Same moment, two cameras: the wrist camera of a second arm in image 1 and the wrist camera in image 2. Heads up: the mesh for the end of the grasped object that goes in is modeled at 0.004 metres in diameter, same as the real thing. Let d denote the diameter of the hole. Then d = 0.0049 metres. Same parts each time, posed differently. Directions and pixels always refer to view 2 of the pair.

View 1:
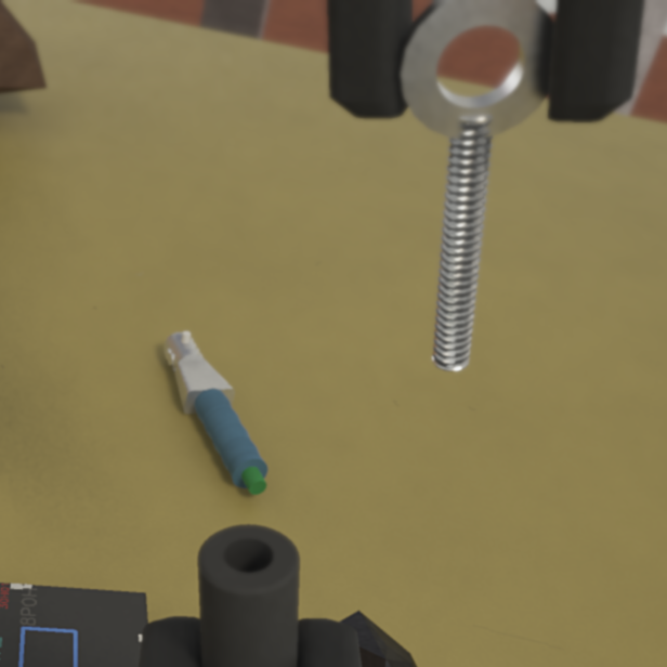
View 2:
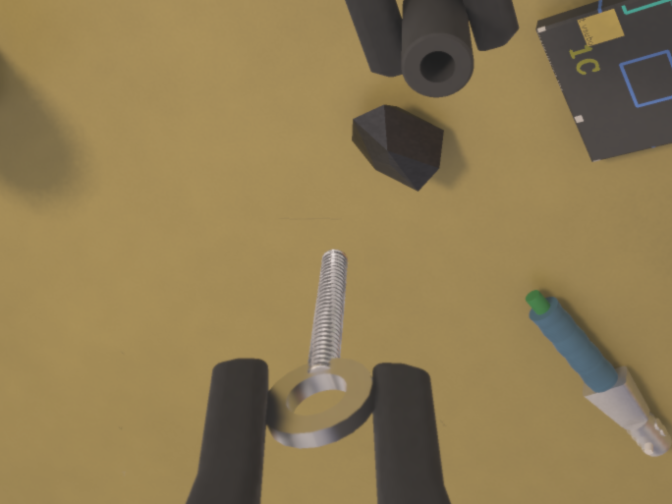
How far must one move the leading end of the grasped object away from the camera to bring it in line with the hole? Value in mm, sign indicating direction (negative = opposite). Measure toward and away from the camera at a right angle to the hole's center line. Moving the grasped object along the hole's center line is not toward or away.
-28.4
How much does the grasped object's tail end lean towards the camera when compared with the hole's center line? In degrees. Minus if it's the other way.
6.0
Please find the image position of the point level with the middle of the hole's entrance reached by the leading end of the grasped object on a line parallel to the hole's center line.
(338, 230)
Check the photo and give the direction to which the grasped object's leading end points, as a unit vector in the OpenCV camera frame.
[0.17, -0.41, 0.89]
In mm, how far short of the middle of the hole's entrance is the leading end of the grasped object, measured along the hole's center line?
7.9 mm

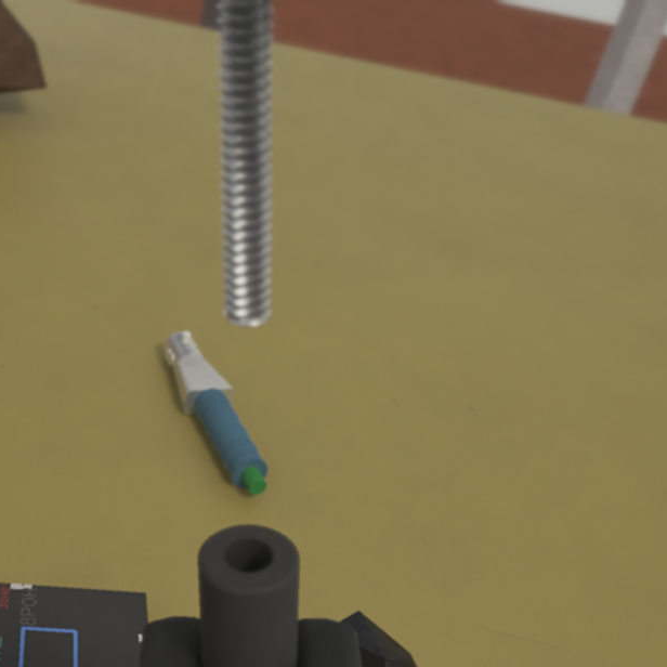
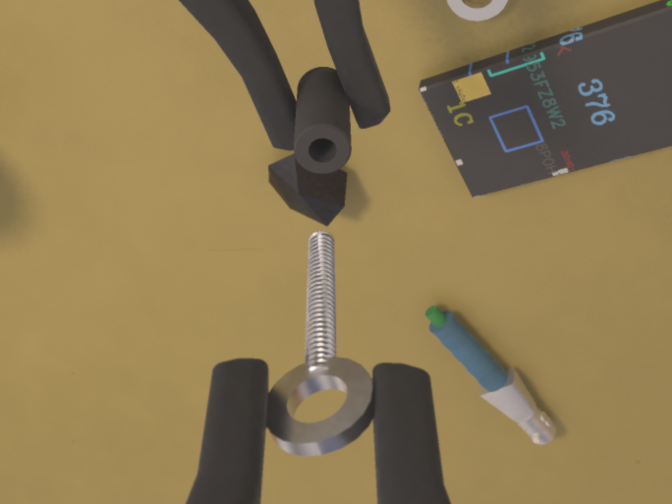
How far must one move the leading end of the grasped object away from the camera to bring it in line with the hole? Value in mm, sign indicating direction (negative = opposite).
0.0
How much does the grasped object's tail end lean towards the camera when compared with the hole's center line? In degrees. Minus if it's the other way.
0.0
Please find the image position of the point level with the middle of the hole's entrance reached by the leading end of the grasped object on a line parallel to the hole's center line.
(322, 150)
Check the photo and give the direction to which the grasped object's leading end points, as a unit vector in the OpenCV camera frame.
[0.10, -0.52, 0.85]
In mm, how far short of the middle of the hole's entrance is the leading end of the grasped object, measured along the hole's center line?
26.6 mm

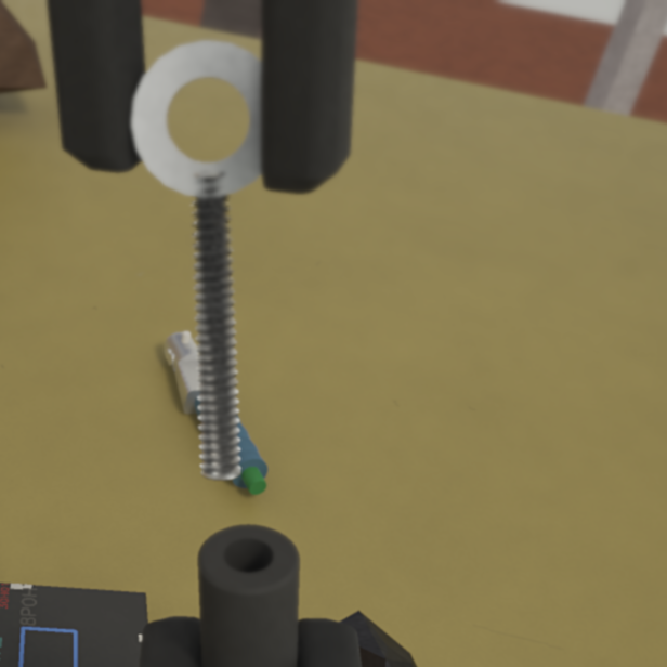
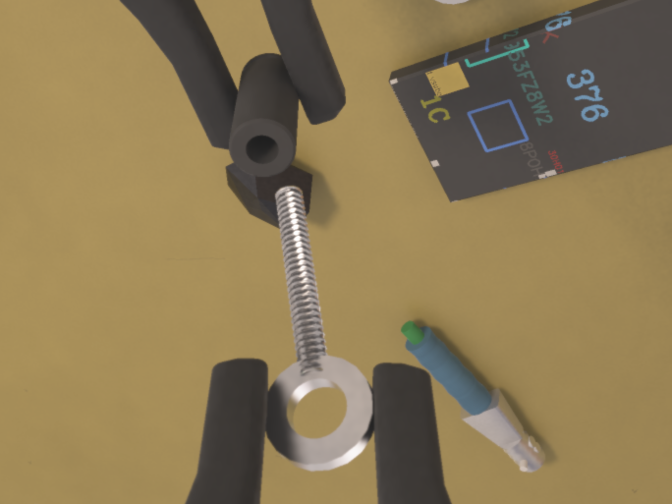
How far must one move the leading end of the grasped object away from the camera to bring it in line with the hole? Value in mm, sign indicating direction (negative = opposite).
-3.2
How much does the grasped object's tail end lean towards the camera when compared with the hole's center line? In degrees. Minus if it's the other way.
-18.3
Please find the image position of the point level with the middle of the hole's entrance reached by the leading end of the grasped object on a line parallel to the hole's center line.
(290, 170)
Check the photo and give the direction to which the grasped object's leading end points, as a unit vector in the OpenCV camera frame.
[-0.06, -0.76, 0.65]
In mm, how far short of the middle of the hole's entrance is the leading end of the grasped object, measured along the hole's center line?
6.2 mm

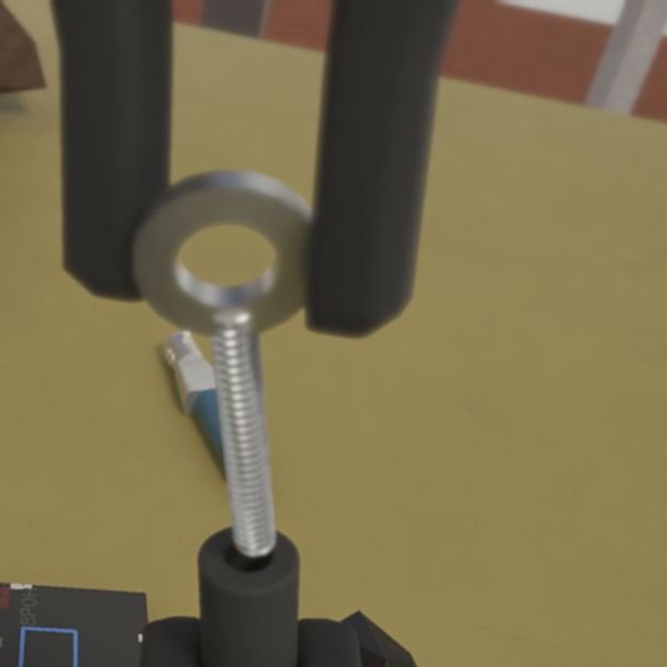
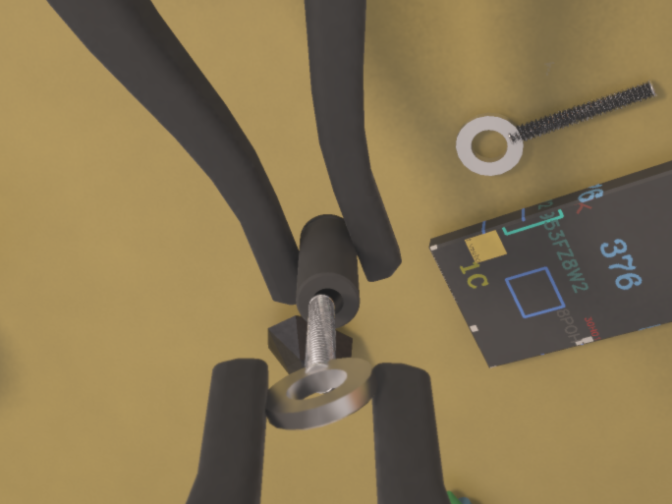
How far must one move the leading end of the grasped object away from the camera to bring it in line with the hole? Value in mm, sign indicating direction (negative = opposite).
0.8
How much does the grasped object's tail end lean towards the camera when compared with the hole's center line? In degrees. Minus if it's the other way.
11.0
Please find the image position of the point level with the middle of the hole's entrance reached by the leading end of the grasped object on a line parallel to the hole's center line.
(321, 297)
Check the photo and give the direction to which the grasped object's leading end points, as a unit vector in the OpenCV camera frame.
[0.12, -0.16, 0.98]
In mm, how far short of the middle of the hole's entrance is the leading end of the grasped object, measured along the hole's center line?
2.8 mm

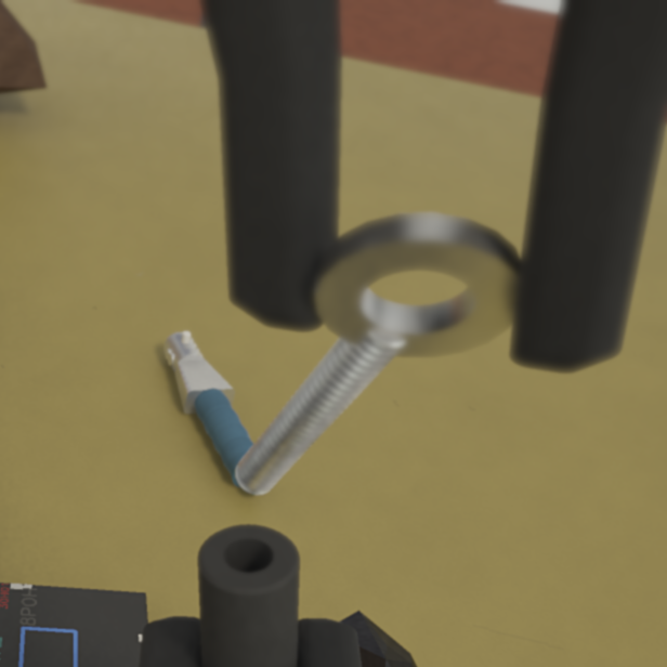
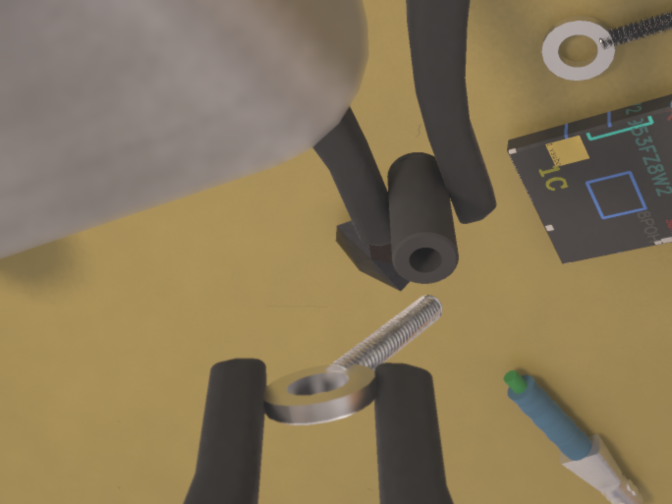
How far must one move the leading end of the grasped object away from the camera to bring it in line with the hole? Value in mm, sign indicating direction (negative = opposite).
-2.9
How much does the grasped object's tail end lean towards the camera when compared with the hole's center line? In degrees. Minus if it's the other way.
23.6
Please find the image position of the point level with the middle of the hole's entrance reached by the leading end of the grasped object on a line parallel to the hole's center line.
(427, 274)
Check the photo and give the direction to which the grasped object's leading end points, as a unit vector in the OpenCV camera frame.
[0.57, -0.19, 0.80]
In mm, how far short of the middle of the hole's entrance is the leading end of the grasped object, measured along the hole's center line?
7.5 mm
